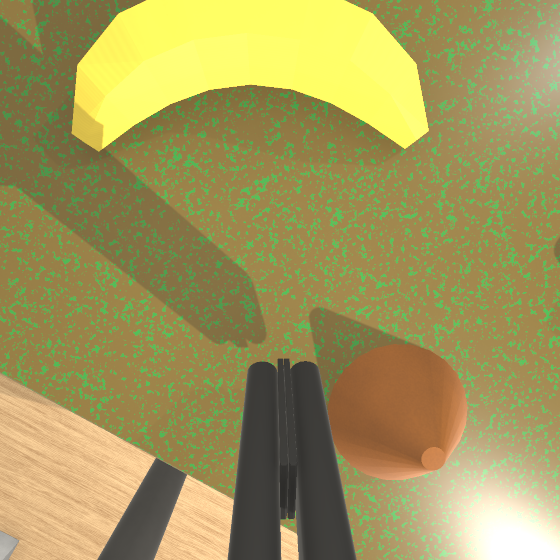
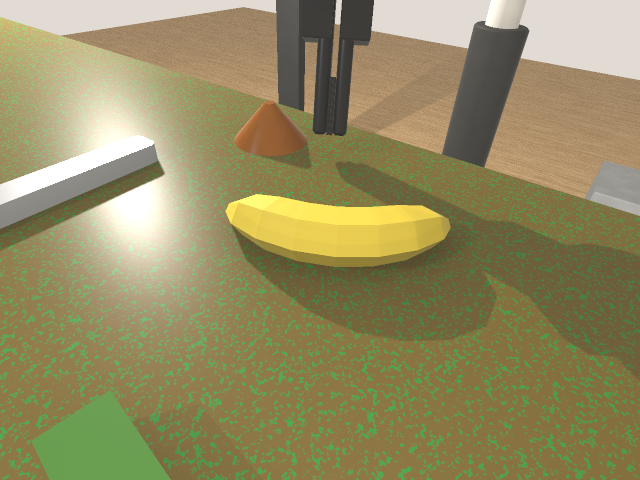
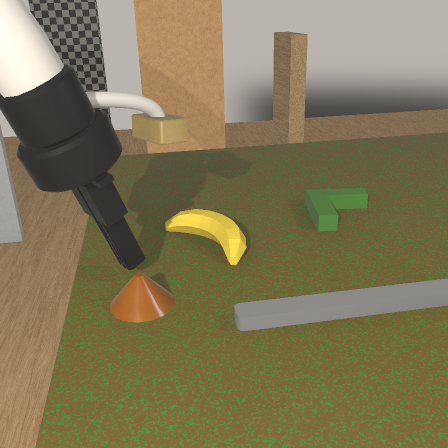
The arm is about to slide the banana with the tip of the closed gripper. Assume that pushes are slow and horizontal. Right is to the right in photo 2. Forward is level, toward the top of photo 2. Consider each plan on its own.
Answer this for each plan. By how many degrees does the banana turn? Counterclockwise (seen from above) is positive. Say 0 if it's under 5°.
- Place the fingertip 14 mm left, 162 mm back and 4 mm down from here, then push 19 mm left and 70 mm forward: -42
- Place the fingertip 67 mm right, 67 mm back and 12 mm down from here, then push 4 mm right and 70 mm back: -35
